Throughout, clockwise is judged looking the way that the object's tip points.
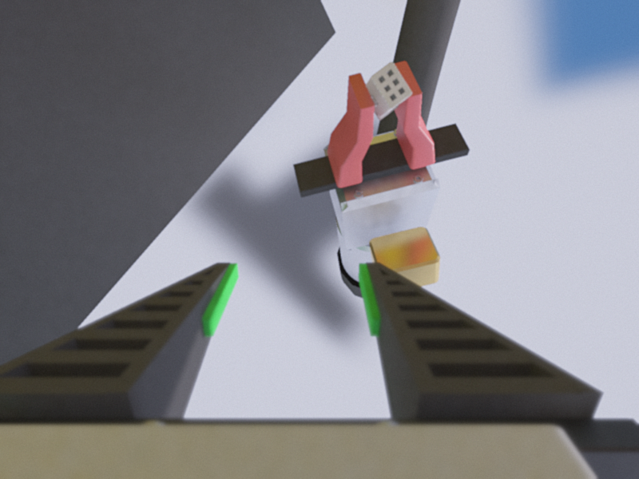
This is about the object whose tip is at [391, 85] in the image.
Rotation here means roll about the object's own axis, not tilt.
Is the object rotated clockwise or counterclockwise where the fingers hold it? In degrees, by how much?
clockwise, 22 degrees
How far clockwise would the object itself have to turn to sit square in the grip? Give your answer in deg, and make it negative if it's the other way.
-22
